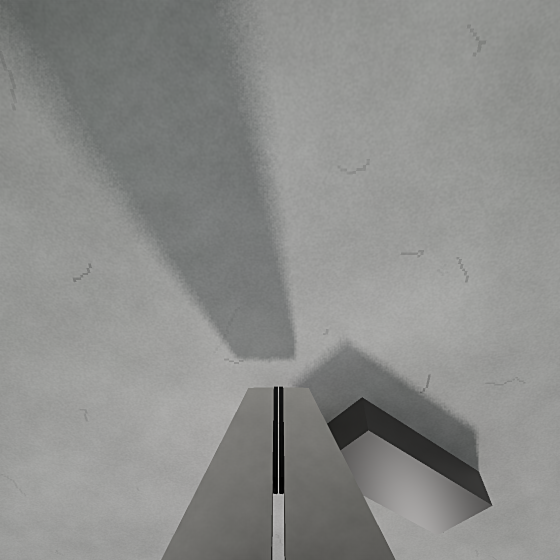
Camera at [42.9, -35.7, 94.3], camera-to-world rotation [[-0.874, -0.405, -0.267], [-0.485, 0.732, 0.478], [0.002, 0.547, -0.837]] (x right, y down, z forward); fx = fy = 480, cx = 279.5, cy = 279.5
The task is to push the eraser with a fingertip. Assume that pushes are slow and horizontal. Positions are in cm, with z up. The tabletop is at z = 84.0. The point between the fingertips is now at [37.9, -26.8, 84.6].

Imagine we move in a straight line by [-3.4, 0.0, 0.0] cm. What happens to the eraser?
It slides, and turns clockwise by about 15° (seen from above).
